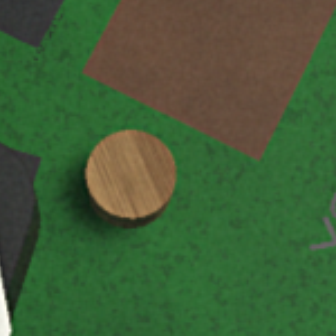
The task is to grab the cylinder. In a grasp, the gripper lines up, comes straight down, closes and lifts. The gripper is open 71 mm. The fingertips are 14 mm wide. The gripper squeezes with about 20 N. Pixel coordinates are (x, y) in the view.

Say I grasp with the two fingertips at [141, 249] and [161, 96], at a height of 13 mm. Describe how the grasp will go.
It's held firmly, and lifts cleanly.
